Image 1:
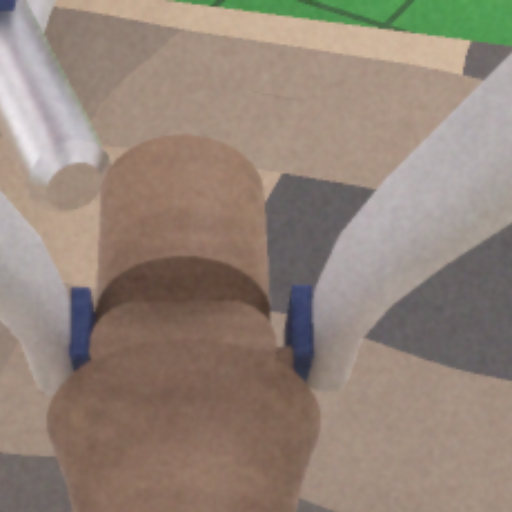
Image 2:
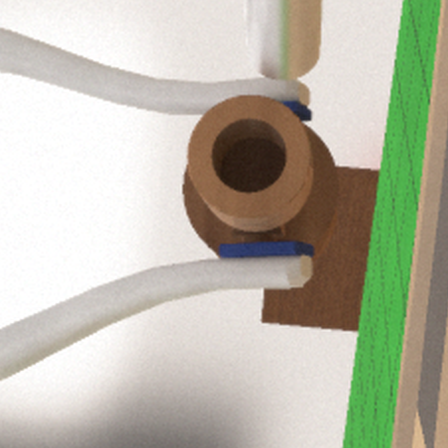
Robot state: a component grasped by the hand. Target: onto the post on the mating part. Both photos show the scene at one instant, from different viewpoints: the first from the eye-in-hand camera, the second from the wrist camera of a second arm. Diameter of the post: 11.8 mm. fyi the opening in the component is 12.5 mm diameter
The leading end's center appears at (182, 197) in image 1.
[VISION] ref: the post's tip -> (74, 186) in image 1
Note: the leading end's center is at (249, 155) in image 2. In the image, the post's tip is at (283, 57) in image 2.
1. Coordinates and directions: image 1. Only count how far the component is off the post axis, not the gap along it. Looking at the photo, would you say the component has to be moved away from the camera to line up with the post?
Yes
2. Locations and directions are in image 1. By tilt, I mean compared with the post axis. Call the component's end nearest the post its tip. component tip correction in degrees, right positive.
-20
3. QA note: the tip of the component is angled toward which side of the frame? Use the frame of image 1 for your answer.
Right
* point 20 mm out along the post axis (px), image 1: (124, 287)
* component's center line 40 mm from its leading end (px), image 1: (184, 455)
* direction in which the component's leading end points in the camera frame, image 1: [-0.01, -0.85, 0.53]
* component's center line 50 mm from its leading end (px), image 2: (264, 196)
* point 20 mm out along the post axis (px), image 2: (283, 123)
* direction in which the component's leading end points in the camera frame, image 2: [-0.03, -0.25, -0.97]
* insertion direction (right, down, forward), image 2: [0.00, -0.58, -0.82]
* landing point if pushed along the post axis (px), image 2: (247, 111)
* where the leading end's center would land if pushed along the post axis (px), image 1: (146, 132)
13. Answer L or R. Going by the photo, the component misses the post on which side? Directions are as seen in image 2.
L
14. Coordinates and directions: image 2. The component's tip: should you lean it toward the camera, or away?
away
